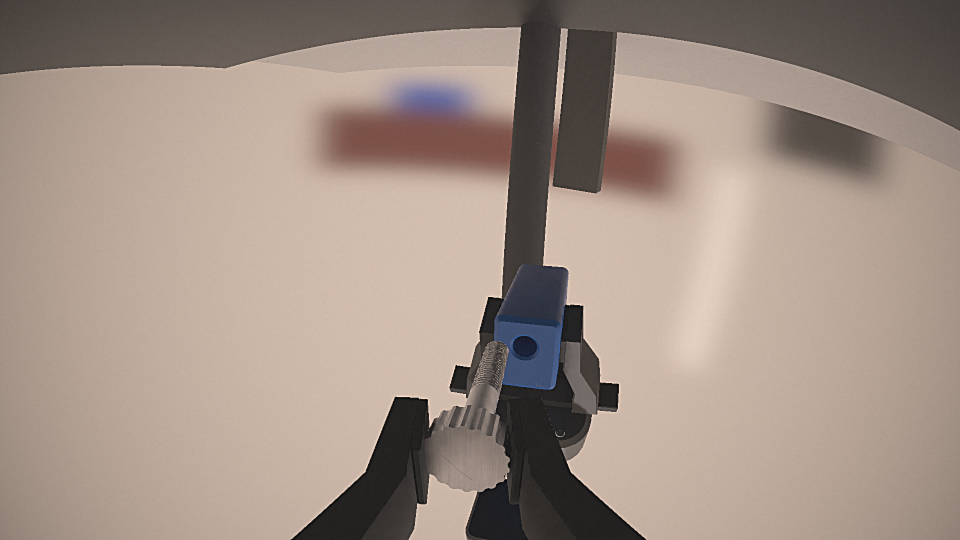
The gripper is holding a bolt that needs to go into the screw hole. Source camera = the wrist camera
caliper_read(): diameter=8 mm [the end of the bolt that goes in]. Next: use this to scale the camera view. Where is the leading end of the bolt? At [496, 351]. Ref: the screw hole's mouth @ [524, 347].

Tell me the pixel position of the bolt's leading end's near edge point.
[500, 341]
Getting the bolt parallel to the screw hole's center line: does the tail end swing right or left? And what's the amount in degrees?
3° left
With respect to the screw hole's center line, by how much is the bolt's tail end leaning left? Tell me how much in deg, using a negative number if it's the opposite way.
-3
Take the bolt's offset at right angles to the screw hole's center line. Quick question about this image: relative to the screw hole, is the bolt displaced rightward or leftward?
It's displaced leftward.
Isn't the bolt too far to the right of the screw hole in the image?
No
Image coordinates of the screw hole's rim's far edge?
[520, 357]
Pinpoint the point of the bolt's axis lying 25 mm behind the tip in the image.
[485, 391]
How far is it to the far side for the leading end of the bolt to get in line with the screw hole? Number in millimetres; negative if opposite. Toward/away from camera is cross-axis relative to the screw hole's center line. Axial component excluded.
6.4
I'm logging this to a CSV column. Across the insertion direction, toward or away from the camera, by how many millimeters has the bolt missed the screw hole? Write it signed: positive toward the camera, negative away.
6.4
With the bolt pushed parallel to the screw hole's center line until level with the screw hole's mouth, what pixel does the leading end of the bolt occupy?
[507, 326]
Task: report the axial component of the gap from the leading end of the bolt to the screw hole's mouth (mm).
17.5
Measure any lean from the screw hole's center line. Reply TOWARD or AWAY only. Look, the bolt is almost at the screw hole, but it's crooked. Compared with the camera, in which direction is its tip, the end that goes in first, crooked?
AWAY
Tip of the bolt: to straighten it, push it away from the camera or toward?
Toward
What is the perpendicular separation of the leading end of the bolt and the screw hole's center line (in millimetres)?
10.7
